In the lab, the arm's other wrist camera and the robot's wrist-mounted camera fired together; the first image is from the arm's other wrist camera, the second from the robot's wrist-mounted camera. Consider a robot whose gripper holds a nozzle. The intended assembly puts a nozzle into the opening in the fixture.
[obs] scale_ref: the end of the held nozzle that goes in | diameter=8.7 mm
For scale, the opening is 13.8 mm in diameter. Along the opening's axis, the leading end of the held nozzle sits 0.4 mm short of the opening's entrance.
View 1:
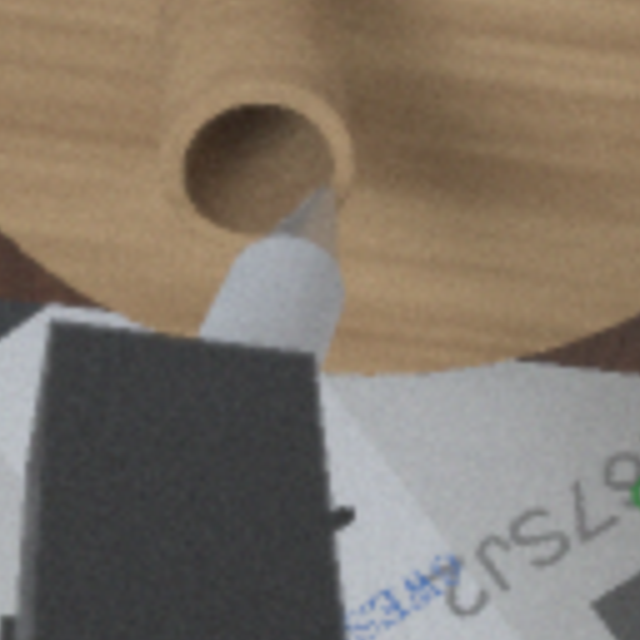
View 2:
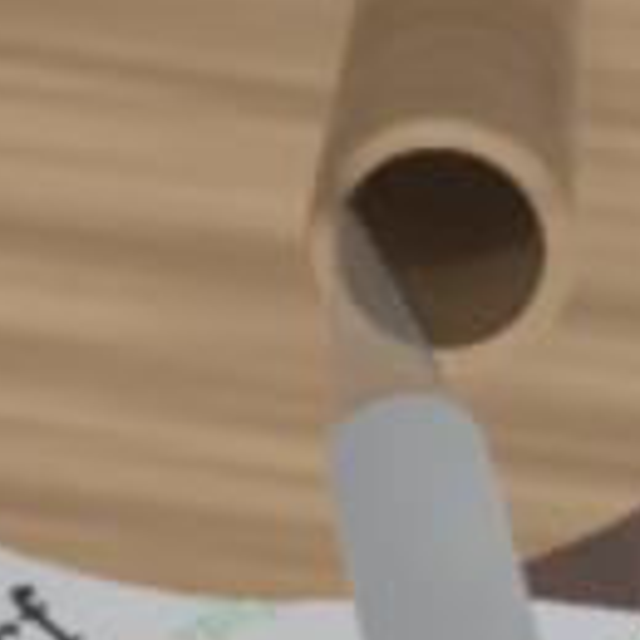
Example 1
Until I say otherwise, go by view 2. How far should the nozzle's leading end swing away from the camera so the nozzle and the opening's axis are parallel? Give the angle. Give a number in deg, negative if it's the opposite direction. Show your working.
Leading end at (342,219)
30 mm back along its center line: (417,509)
If it were straight, that would be at (302,422)
The difference has a component of 75.1 px away from the camera
At about 16.01 px/mm, that's 75.1 / 16.01 = 4.7 mm
Its back end leans asin(4.7 / 30) = 9° that way, so its leading end points towards the camera
Answer: 9
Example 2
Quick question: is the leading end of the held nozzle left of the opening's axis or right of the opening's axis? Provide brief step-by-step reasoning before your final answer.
Leading end at (342,219), opening at (440,250)
Gap along the axis ≈ 0.4 mm
Pushed straight in, it lands at (342,217)
Its miss has a component of 101.2 px left
Scale that way ≈ 15.55 px/mm
Offset = 101.2 / 15.55 = 6.5 mm
Answer: left
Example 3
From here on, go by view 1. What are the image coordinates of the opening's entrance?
(257,170)
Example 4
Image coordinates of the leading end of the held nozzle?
(325,194)
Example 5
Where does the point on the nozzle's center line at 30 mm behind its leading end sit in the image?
(276,312)
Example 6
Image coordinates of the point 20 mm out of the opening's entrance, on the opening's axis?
(268,290)
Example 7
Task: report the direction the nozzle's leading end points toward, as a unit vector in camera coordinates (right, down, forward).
[0.20, -0.42, 0.88]
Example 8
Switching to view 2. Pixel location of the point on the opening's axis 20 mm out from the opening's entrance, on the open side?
(424,380)
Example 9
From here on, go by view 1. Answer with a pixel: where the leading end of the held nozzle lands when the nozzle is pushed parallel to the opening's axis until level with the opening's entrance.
(325,191)
